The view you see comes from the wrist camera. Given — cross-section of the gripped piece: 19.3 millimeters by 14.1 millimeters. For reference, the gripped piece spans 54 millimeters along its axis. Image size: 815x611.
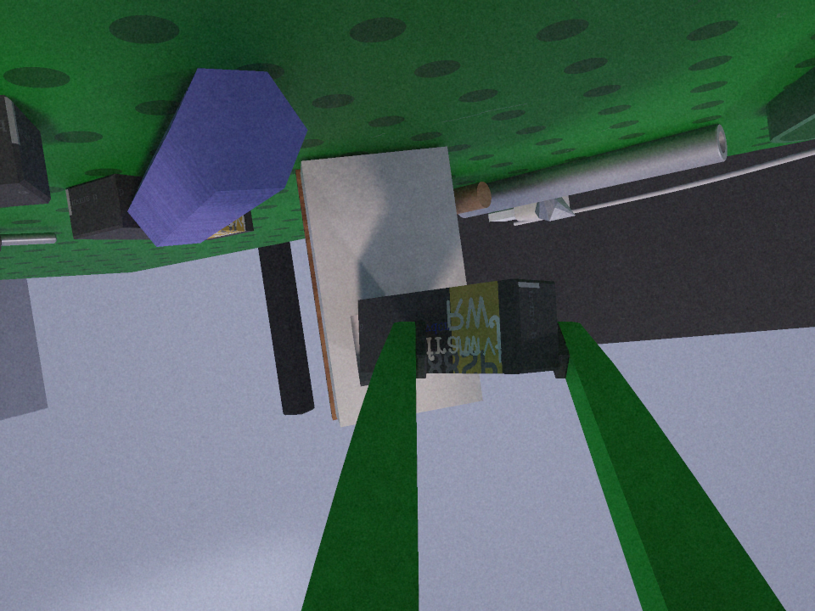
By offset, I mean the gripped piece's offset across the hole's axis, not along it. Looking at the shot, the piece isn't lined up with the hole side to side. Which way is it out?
Left
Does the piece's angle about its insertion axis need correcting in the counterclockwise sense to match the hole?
Yes.
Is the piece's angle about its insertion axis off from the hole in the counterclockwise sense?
No.
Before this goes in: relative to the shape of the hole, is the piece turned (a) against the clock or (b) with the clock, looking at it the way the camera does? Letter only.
b
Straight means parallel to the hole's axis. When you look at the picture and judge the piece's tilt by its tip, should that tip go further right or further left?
The tip should go further right.
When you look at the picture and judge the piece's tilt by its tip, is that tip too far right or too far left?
The tip is too far left.
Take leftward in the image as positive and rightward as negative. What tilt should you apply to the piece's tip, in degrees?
-30.5°
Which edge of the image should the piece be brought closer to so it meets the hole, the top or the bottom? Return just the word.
bottom
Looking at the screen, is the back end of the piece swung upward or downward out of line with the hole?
upward
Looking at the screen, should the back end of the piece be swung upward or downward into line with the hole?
downward
